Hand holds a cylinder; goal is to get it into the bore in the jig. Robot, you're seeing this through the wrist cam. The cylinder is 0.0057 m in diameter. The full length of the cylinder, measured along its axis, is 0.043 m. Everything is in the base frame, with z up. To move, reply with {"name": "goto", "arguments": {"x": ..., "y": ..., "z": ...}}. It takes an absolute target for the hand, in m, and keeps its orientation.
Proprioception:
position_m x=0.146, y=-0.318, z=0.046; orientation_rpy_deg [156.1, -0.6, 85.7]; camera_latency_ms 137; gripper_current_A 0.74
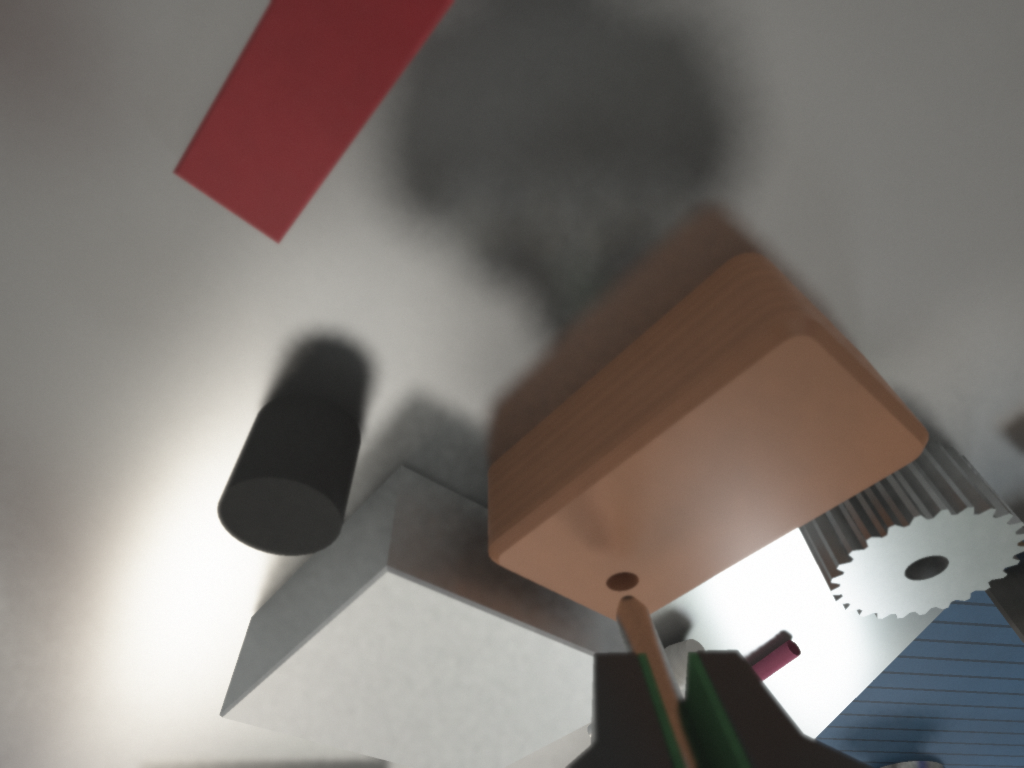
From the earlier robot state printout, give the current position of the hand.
x=0.146, y=-0.318, z=0.046
